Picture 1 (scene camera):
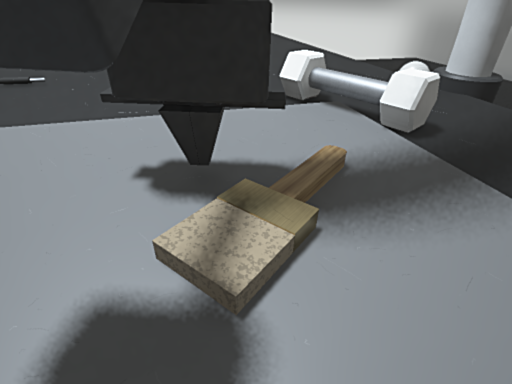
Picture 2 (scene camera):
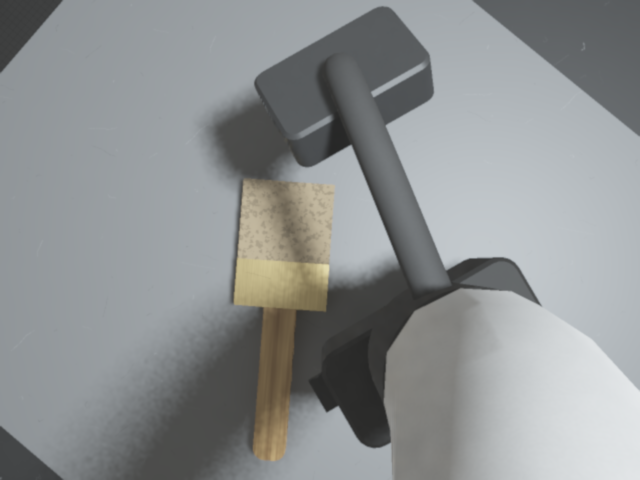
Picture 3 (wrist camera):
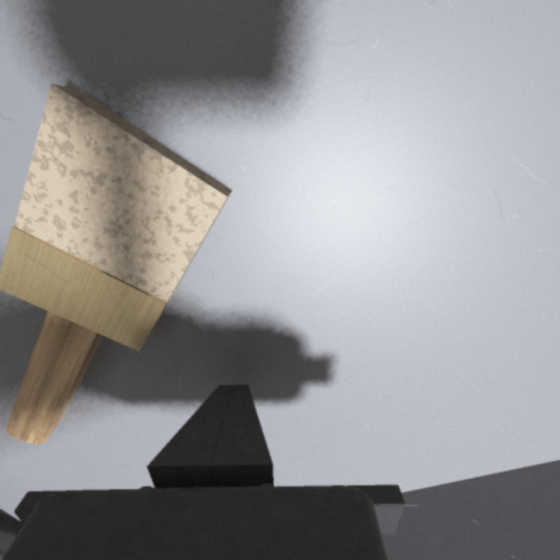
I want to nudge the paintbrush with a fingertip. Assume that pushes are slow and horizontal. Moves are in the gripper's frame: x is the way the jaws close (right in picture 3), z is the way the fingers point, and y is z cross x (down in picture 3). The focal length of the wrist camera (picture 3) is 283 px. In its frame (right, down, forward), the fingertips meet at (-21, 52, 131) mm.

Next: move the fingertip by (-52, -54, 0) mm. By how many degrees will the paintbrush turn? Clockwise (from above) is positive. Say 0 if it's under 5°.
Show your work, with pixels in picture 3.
The push goes from (234, 392) to (83, 291).
In picture 3, it goes mostly left.
The center of mass is at (89, 296).
The push's line passes through the center of mass.
Pushing left, through the center of mass, slides it with almost no turn.
Answer: 0
